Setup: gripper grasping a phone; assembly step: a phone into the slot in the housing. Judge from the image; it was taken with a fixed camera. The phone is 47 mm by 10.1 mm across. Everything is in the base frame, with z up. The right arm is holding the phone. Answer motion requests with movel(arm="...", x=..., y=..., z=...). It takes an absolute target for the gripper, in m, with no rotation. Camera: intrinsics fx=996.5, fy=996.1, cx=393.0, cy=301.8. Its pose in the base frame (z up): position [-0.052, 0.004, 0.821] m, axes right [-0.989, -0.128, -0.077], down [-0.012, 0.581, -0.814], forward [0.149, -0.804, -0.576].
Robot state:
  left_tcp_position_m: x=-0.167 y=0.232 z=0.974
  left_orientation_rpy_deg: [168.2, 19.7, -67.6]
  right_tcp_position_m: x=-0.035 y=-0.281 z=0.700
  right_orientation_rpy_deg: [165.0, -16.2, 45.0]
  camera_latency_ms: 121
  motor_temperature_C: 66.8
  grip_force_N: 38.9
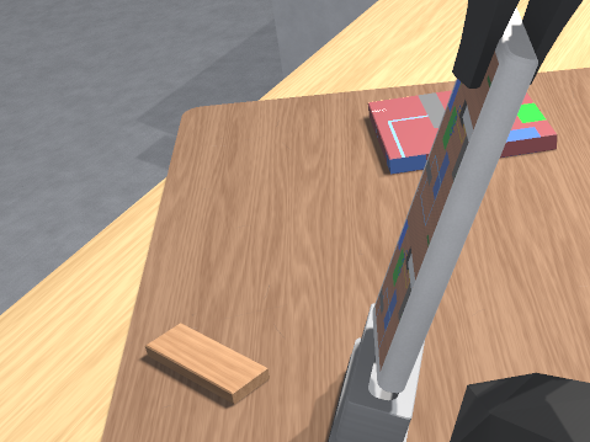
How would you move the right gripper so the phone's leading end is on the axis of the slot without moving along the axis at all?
movel(arm="right", x=-0.037, y=-0.287, z=0.699)

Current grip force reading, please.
38.9 N
